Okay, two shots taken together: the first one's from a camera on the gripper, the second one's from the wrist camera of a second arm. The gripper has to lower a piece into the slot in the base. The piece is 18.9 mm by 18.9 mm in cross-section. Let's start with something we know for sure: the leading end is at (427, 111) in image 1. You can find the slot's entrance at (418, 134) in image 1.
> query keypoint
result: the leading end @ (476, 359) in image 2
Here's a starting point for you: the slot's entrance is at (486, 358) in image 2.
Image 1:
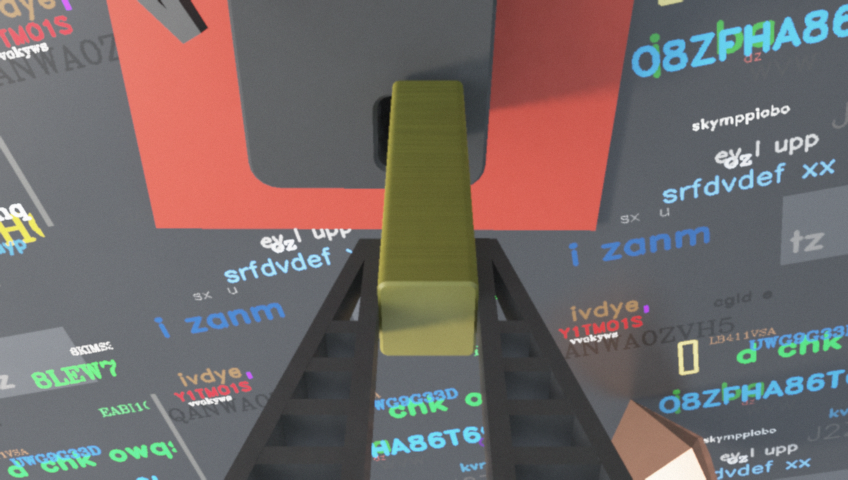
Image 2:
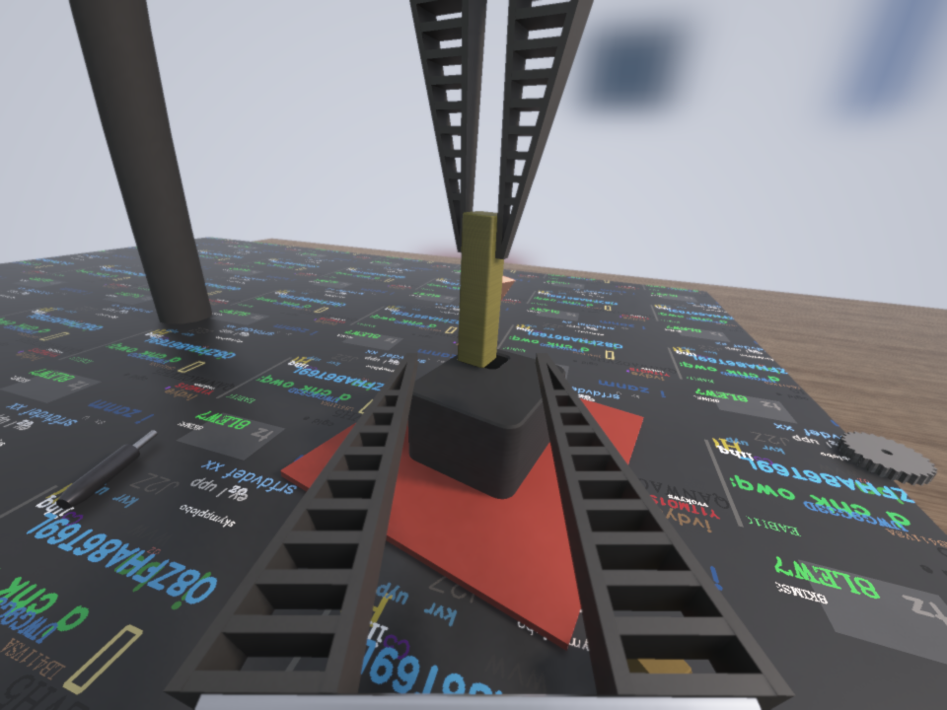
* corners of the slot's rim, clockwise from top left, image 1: (376, 98), (460, 98), (457, 169), (378, 169)
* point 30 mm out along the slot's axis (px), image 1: (418, 194)
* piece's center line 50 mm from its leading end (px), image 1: (427, 213)
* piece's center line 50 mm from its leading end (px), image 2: (481, 281)
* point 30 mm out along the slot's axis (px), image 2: (489, 314)
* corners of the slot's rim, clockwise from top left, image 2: (462, 360), (480, 348), (510, 356), (494, 369)
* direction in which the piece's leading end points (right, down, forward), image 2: [-0.05, 0.90, 0.43]
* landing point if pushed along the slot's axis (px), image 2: (476, 362)
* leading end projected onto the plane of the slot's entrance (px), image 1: (427, 107)
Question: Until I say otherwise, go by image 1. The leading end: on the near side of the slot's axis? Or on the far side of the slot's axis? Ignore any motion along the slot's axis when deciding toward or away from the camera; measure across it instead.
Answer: near side
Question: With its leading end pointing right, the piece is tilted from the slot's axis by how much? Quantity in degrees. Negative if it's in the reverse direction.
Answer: +1
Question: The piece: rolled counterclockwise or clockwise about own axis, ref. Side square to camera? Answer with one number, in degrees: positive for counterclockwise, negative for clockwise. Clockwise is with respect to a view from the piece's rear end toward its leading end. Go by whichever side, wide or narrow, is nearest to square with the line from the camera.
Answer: 0
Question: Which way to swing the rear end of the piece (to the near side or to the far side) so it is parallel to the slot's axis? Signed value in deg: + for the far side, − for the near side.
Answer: +1
